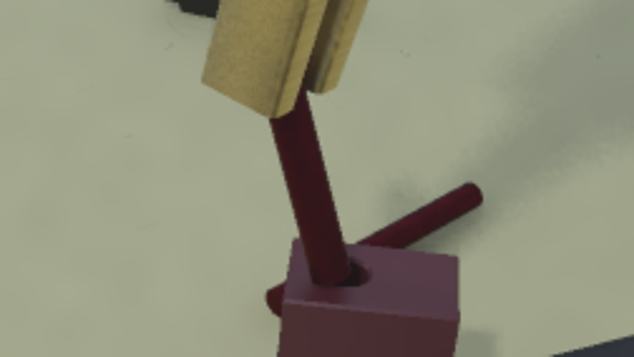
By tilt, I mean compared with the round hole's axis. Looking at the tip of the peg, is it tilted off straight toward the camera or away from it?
Toward
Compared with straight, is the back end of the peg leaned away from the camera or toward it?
Away from the camera
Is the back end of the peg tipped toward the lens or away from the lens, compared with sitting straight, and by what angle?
Away from the lens, 11°
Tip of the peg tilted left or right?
Right
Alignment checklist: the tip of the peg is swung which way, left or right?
right
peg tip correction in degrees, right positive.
-19
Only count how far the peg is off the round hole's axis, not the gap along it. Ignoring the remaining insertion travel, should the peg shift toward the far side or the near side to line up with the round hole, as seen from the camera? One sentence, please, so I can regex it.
It should shift toward the far side.
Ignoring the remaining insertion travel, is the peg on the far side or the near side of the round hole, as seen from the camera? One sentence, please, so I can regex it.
It is on the near side.
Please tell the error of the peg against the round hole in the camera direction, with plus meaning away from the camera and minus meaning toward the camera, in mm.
-4.6 mm
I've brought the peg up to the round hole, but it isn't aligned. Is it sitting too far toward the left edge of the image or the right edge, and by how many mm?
The left edge, 2.6 mm
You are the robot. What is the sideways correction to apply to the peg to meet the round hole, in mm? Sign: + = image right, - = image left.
+2.6 mm
